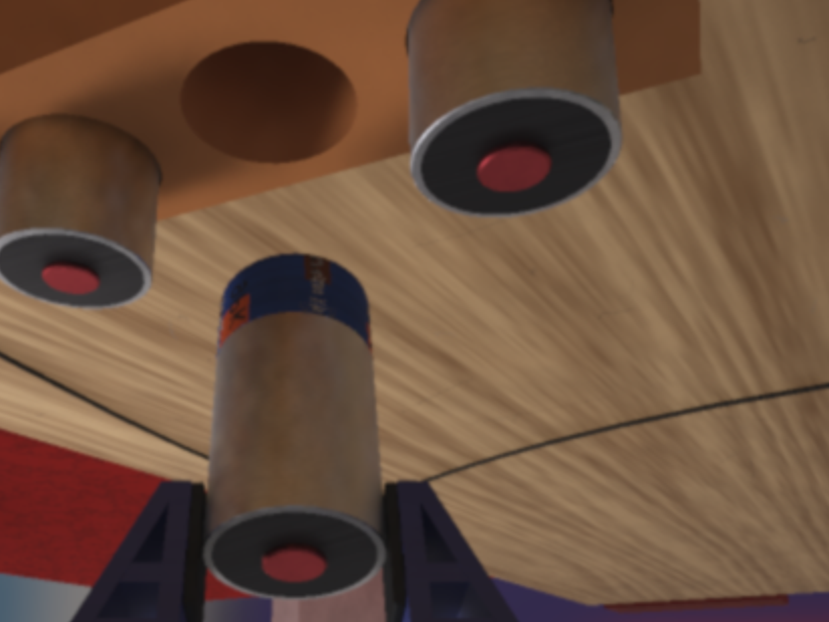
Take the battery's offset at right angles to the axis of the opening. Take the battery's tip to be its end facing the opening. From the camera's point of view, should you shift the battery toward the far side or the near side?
The near side

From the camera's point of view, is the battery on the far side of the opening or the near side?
The far side

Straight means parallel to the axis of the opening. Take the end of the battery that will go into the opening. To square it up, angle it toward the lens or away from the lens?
Toward the lens

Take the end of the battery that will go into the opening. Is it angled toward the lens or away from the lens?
Away from the lens

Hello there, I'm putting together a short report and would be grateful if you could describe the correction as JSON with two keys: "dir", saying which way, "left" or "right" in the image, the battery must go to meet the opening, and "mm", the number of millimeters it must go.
{"dir": "left", "mm": 5}

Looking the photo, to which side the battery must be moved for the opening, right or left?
Left
